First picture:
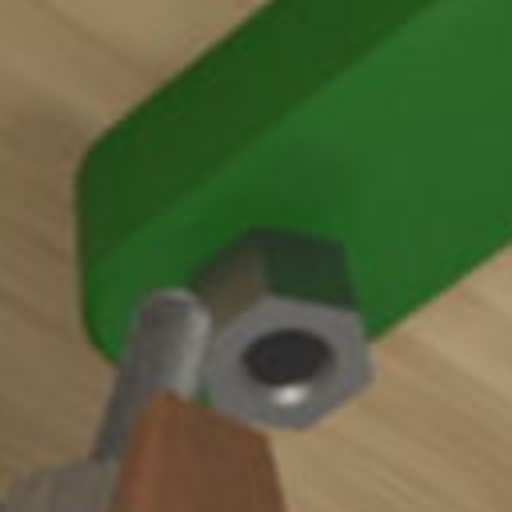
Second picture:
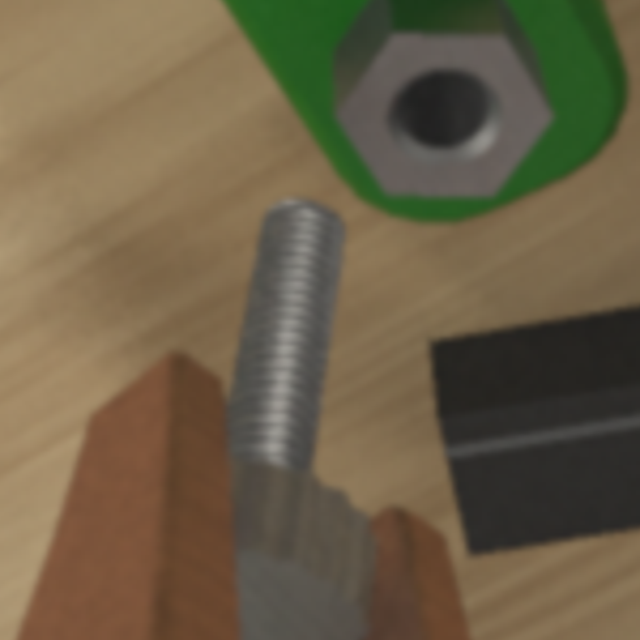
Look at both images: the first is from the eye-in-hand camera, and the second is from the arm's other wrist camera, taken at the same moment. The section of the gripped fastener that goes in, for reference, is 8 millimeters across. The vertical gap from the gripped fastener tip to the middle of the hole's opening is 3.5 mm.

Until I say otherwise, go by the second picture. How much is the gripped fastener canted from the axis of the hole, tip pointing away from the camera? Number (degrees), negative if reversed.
-13
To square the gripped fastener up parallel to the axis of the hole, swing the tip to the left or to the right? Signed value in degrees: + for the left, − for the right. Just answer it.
9
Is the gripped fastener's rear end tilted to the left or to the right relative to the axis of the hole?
Left
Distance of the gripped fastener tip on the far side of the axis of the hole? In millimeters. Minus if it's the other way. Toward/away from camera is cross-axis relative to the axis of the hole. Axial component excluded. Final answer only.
8.0
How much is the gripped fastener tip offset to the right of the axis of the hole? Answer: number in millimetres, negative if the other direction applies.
-13.5
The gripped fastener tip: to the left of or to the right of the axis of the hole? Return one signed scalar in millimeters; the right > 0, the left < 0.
-13.5
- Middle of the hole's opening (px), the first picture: (286, 366)
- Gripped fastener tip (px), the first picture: (175, 321)
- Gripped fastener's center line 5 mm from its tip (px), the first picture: (165, 354)
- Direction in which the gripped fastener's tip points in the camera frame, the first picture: [0.20, -0.38, 0.90]
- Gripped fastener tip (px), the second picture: (304, 224)
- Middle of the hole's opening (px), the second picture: (444, 116)
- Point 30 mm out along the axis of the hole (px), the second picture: (478, 343)
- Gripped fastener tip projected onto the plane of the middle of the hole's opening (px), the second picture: (303, 201)
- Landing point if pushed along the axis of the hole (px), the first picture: (172, 296)
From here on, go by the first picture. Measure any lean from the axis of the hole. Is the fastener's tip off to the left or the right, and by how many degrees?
The right, 15°
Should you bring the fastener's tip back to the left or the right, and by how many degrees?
The left, 15°
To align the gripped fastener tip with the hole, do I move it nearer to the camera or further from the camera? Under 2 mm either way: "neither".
Further
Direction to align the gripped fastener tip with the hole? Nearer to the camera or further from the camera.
Further
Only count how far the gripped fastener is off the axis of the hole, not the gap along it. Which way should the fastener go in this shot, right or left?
It should go right.
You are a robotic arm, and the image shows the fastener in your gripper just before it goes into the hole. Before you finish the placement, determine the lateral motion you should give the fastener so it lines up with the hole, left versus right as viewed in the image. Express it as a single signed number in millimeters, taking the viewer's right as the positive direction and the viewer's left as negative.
+10.3 mm
